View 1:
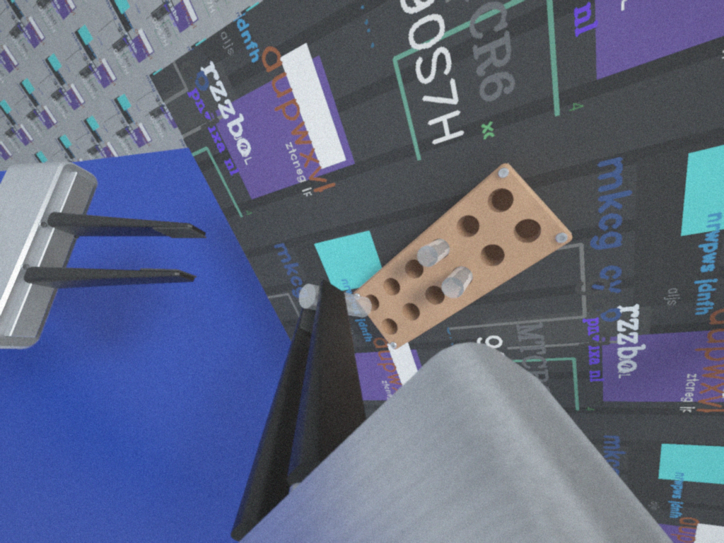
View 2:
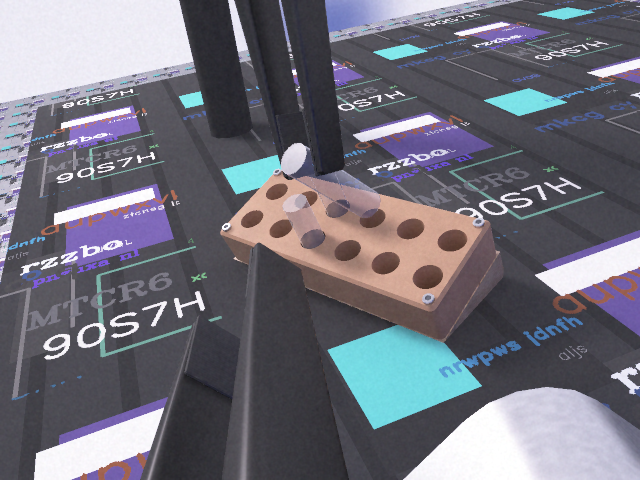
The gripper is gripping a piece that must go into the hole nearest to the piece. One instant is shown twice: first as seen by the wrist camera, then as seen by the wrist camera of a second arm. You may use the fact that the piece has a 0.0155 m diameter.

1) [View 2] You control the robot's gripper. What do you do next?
Tilt the piece's tail end 24° to the right and 12° away from the viewer, pivoting on its tip. Shift the piece 3.3 mm to the left and 2.2 mm away from the viewer. Then push it straight in.
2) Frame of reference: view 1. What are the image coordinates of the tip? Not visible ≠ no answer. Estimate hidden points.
[364, 307]
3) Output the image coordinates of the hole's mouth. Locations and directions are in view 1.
[391, 286]
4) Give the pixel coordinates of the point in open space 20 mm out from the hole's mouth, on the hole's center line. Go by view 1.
[382, 293]
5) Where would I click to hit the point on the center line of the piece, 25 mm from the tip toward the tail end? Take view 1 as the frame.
[343, 303]
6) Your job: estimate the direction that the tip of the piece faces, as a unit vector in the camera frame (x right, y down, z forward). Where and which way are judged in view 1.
[0.61, 0.22, 0.76]
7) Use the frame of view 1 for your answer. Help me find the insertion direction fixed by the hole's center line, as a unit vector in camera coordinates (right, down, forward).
[0.48, -0.23, 0.85]
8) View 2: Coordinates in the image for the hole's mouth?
[385, 262]
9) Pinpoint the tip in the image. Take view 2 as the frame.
[369, 204]
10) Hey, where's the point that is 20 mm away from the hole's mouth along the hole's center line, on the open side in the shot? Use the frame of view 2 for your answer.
[376, 240]
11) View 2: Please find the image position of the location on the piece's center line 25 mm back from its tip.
[339, 186]
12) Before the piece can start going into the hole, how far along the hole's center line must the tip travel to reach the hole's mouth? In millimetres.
47.9 mm
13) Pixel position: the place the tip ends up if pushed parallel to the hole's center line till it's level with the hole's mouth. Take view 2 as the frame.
[391, 263]
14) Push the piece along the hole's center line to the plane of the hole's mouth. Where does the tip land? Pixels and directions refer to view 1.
[389, 289]
